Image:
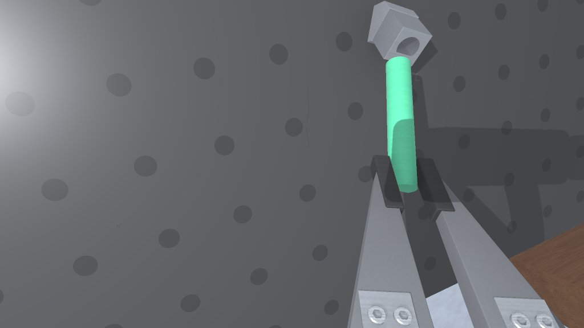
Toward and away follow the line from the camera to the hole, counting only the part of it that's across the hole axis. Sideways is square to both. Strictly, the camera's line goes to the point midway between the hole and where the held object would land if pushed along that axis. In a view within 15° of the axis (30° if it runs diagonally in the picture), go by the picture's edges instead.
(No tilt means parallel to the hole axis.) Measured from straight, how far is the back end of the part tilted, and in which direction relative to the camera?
5°, away from the camera
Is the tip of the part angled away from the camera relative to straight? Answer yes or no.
no
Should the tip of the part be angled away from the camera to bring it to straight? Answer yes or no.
yes
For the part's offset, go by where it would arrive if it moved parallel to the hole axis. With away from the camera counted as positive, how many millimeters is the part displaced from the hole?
-12 mm
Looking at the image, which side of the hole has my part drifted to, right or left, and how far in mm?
Left, 9 mm
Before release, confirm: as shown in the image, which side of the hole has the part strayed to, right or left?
Left
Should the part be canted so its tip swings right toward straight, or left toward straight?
Left
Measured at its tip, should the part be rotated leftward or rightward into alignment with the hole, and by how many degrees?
Leftward, 22°
